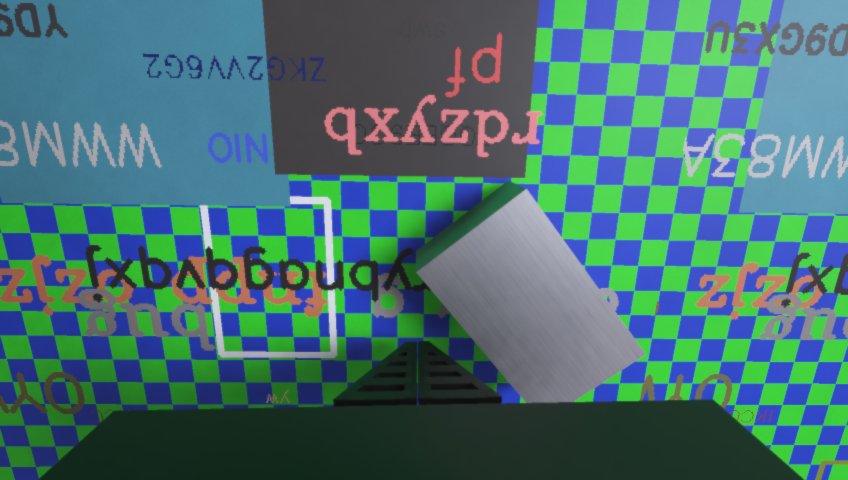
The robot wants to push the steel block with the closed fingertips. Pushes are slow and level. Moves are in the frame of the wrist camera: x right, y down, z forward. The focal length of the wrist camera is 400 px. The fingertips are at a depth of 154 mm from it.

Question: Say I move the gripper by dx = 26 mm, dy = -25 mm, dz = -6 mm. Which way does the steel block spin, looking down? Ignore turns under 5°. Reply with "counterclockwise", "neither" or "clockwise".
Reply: clockwise

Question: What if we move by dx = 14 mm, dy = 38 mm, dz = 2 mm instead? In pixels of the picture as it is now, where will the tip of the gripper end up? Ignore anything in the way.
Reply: [453, 448]

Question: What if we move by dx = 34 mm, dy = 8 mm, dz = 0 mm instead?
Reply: [505, 372]

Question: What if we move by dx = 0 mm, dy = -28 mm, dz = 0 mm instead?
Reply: [417, 279]

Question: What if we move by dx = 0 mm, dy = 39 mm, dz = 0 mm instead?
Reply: [417, 452]
